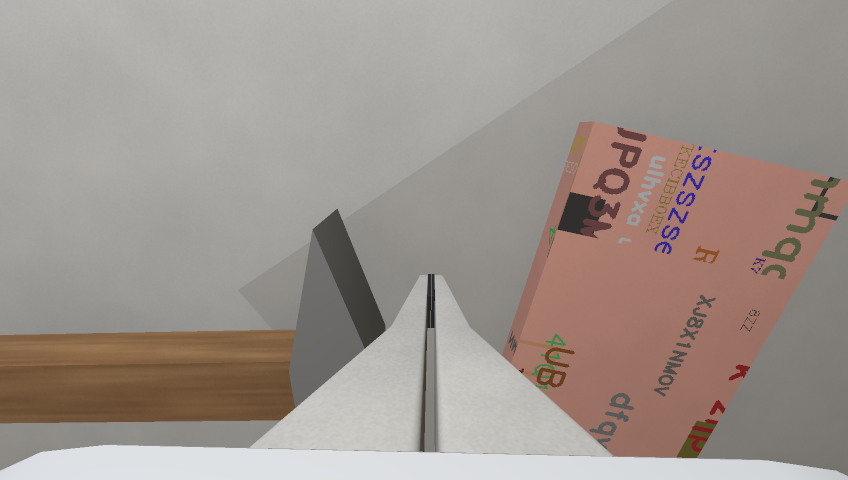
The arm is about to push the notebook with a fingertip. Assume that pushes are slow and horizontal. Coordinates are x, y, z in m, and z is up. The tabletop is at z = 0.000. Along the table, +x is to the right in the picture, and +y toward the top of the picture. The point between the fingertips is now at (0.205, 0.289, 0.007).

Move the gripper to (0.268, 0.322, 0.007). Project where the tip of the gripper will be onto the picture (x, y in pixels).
(596, 211)

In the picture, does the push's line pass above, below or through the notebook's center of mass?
Above it

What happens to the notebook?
It slides, and turns clockwise by about 15° (seen from above).

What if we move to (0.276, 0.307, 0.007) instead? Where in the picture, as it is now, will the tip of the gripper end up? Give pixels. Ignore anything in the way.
(611, 249)

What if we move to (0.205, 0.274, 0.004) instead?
(431, 317)
